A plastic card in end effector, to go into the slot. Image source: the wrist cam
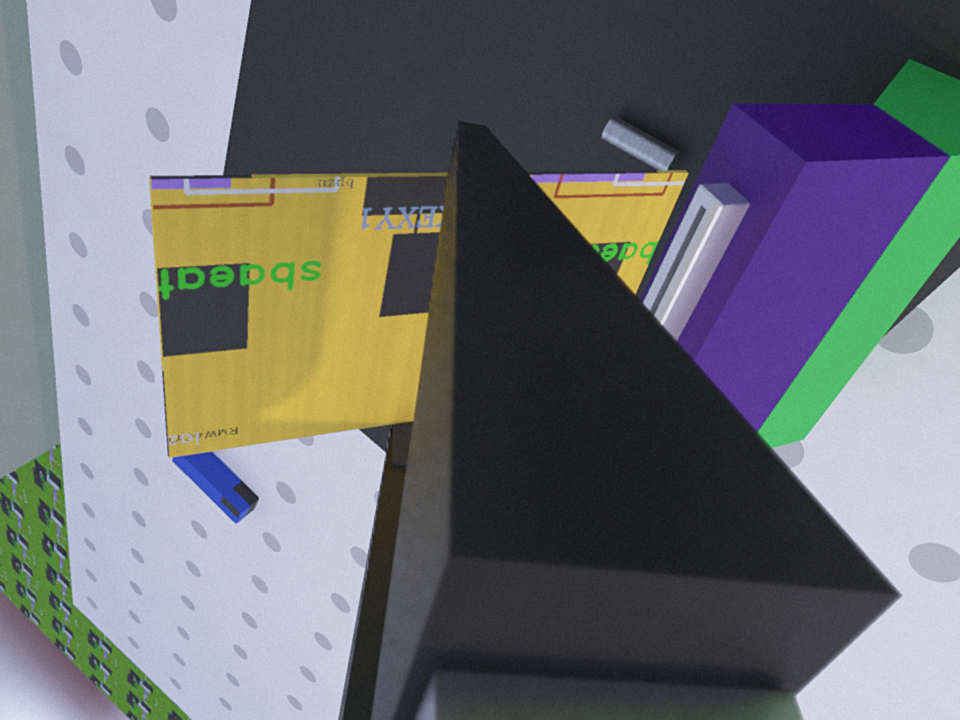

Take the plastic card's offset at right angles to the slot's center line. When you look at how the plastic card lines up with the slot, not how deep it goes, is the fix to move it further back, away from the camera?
Yes

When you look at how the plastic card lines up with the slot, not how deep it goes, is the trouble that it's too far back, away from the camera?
No

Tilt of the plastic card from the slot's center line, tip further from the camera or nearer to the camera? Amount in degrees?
nearer, 2°

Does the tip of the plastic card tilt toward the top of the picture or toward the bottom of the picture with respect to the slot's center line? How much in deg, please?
down, 2°

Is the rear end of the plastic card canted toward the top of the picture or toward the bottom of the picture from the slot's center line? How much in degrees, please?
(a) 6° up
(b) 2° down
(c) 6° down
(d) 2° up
d

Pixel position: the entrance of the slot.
[647, 321]

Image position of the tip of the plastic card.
[634, 294]

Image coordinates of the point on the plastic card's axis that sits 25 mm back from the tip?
[520, 305]

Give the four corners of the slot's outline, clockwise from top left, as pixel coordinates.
[699, 207], [704, 213], [606, 412], [602, 406]

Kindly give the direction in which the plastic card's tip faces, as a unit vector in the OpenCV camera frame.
[0.90, -0.11, 0.42]

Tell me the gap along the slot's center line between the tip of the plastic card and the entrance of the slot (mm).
6.4 mm

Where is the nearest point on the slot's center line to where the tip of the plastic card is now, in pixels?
[622, 324]

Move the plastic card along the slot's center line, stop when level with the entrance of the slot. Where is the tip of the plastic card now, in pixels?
[659, 291]
